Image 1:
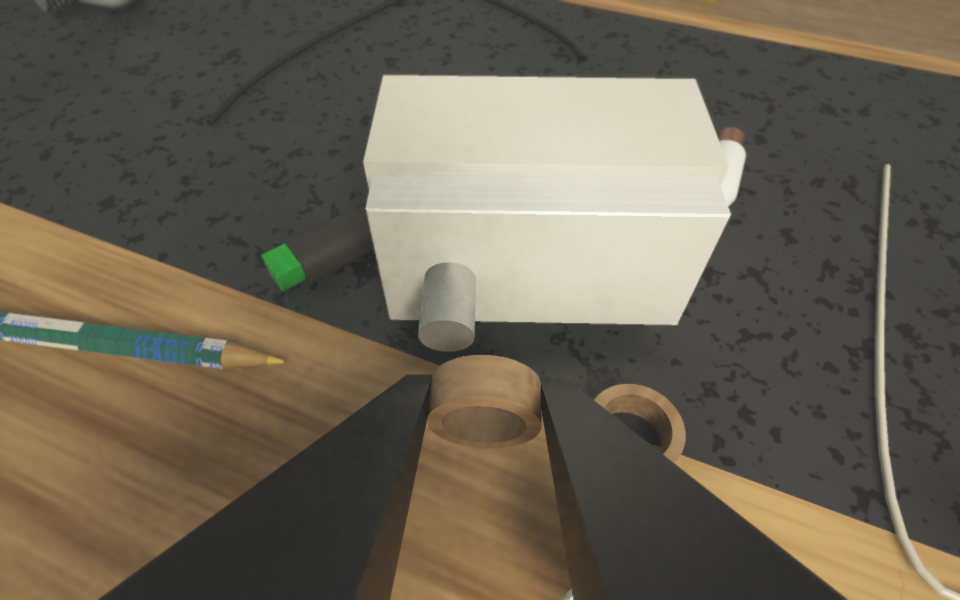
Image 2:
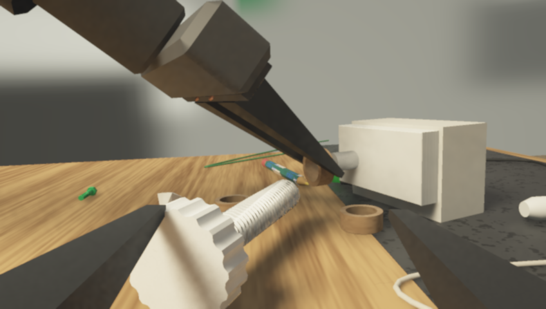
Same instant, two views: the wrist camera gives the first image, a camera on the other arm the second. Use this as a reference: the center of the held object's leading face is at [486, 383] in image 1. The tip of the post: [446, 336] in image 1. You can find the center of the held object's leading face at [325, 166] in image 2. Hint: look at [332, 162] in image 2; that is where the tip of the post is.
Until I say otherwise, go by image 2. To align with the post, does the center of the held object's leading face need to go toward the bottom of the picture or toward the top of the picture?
Up
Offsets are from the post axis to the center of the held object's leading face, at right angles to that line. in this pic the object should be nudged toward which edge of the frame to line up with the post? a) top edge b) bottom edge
a
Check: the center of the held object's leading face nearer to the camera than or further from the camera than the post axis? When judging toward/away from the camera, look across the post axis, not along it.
Nearer
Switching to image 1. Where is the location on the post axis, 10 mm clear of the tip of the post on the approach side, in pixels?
[443, 369]
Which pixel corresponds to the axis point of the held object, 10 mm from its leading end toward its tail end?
[484, 420]
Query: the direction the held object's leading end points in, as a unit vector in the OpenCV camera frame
[0.05, -0.79, 0.61]
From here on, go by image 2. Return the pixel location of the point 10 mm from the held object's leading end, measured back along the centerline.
[313, 167]
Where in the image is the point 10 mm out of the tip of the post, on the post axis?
[321, 163]
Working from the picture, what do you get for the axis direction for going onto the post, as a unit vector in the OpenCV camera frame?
[0.90, -0.10, 0.41]
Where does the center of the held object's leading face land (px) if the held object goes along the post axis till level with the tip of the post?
[340, 164]
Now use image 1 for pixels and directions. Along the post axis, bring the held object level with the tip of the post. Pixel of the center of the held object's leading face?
[487, 337]
